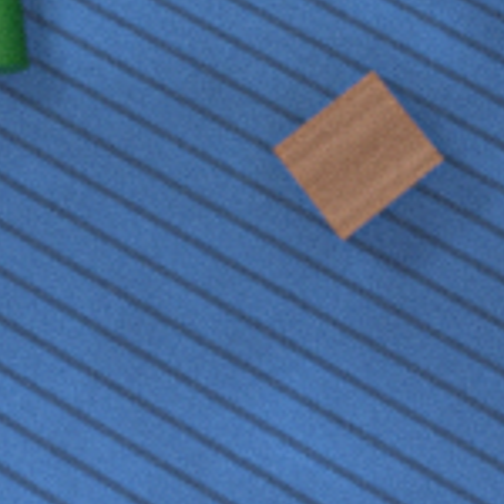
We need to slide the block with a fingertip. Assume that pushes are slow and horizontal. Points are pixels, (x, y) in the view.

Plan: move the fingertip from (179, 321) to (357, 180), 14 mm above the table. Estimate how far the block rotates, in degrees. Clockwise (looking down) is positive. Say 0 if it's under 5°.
-28

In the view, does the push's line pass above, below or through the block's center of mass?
Below it

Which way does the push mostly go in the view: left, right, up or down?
right
